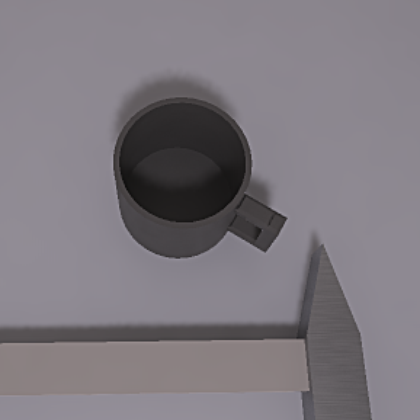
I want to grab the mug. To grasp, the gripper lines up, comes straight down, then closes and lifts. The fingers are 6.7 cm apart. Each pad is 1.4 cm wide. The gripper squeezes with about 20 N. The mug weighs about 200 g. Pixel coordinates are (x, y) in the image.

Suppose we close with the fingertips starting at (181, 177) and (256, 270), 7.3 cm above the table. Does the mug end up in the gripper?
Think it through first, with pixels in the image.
Way in: clear.
The fingers overlap it by 0.7 cm from their tips.
Width at the pads: 0.5 cm
Once gripped, the pads press on it about 10° from head-on.
Weight: about 200 g
Center of mass: (187, 189), 3.3 cm horizontally from the middle of where it's gripped
The pads can hold that.
Answer: Yes.
